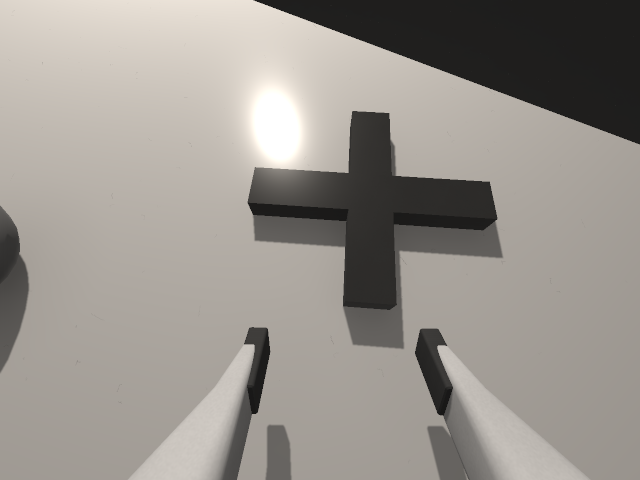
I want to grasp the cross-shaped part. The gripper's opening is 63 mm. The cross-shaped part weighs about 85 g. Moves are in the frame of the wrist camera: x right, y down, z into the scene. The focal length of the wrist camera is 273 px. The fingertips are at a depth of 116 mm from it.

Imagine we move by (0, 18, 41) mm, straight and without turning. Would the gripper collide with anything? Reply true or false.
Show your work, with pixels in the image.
Path of the gripper's tip: (343, 340) to (337, 345)
Height above the table: 28 mm to -17 mm
After 22 mm, a finger hits the table at (413, 355).
Answer: true
